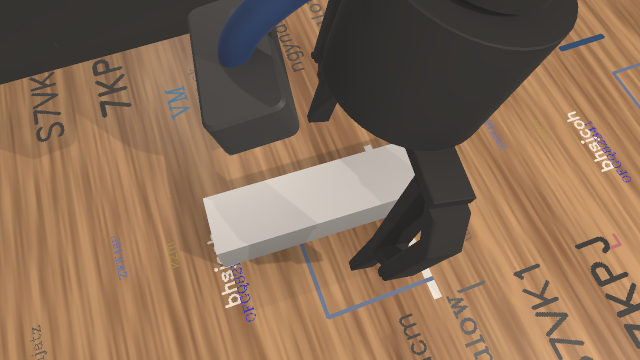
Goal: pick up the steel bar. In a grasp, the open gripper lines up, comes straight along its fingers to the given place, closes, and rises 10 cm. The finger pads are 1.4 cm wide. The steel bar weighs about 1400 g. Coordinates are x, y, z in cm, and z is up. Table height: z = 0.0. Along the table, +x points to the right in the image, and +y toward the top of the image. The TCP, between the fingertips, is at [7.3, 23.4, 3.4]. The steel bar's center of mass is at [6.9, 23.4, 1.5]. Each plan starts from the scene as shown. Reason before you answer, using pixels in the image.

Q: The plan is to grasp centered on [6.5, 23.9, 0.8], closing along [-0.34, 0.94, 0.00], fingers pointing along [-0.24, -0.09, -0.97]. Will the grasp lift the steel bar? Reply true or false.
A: Open fingertips: [301, 138] and [350, 262]
Their height above the table: 0.8 cm
Way in: clear.
The fingers overlap it by 2.4 cm from their tips.
Width at the pads: 3.8 cm
Once gripped, the pads press on it head-on.
Weight: about 1400 g
Center of mass: [329, 198]
The pads can hold that.
Answer: true

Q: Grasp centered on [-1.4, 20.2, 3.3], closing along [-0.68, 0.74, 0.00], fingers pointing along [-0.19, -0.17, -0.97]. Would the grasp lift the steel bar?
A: Open fingertips: [148, 181] and [245, 295]
Their height above the table: 3.3 cm
Way in: clear.
Between the pads: nothing. They close 0.2 cm short of it.
Answer: No

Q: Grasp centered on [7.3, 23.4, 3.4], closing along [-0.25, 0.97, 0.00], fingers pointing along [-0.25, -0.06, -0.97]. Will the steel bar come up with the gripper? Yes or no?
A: Open fingertips: [318, 122] and [359, 259]
Their height above the table: 3.4 cm
Way in: clear.
Between the pads: nothing. They close 0.3 cm short of it.
Answer: No
